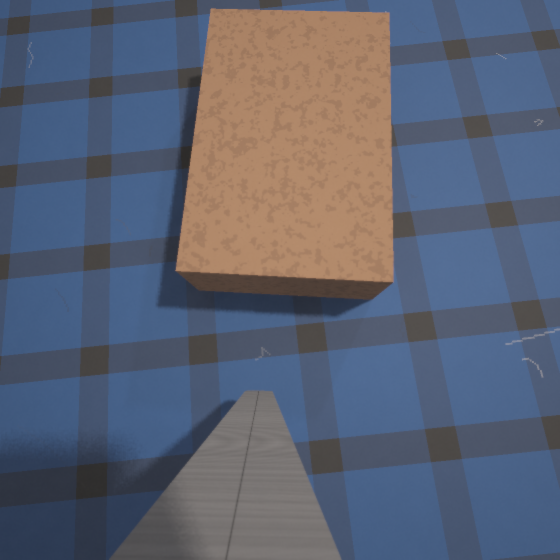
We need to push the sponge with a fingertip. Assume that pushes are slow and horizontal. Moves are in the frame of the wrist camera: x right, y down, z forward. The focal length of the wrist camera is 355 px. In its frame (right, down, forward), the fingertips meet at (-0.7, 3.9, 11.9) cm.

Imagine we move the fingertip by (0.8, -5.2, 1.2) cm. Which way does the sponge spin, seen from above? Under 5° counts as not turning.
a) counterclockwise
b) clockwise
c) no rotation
c
